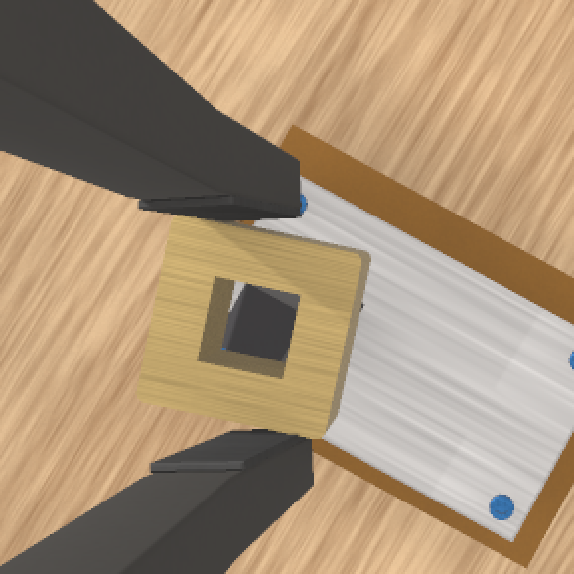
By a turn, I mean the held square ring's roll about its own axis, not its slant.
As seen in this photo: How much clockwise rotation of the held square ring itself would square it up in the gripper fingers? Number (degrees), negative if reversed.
-15

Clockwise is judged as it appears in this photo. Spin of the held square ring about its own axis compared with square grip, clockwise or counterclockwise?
Clockwise

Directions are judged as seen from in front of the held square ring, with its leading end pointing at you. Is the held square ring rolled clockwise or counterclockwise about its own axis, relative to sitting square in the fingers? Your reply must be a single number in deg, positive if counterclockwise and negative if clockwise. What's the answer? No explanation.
15

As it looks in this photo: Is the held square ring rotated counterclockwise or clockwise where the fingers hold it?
Clockwise
